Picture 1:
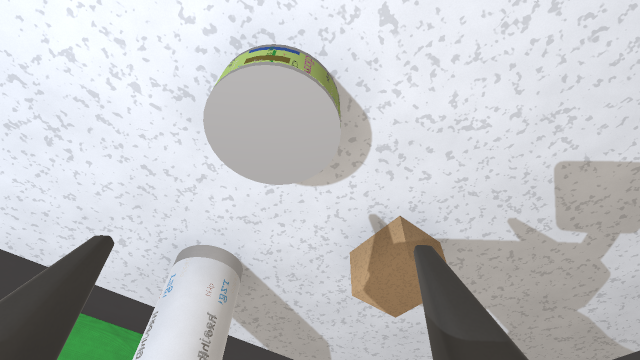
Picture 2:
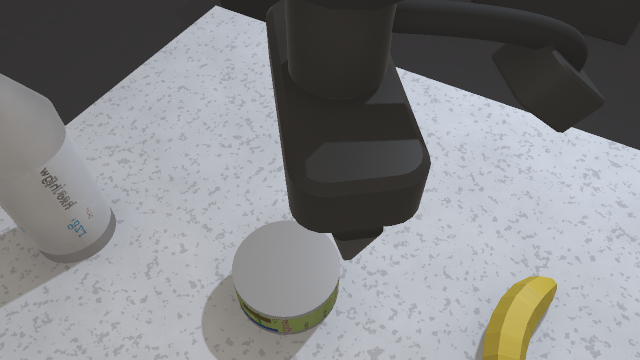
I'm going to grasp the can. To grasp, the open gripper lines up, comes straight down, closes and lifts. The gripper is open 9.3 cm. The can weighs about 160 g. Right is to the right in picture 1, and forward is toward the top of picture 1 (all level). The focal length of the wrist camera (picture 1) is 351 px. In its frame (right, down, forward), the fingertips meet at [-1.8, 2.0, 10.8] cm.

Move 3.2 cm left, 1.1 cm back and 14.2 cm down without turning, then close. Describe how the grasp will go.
A finger hits the can on the way in.

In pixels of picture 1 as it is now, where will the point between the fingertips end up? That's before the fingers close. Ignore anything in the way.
[247, 84]
